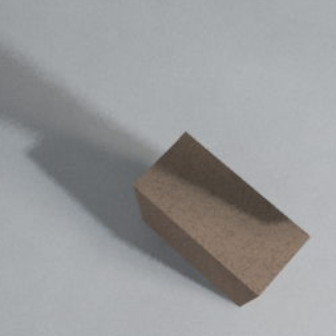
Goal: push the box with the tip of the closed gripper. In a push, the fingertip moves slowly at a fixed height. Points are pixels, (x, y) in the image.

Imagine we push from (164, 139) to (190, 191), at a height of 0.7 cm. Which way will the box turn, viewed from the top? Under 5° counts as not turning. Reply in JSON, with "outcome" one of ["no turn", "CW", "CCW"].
{"outcome": "no turn"}
